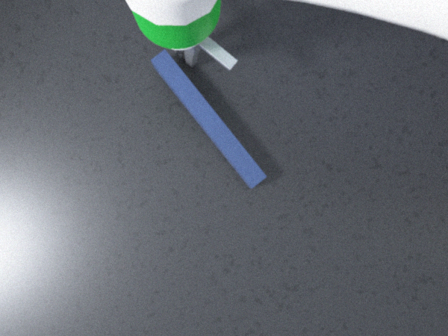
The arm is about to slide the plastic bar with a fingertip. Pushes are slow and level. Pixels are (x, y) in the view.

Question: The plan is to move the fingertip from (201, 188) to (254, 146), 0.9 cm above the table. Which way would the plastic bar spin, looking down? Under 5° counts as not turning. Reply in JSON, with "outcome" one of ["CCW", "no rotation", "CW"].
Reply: {"outcome": "CCW"}
